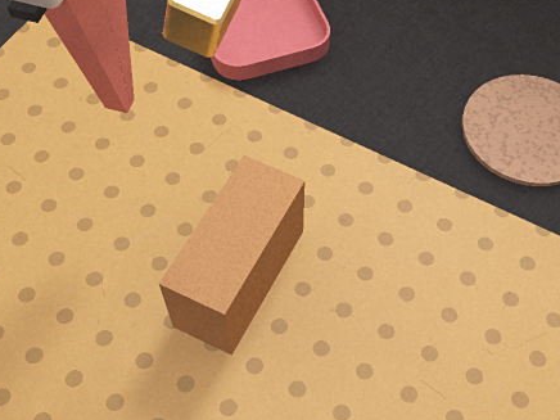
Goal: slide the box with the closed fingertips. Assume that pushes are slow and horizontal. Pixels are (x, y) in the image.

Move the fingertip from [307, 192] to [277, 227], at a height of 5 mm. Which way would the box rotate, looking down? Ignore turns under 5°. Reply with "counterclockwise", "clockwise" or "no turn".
no turn
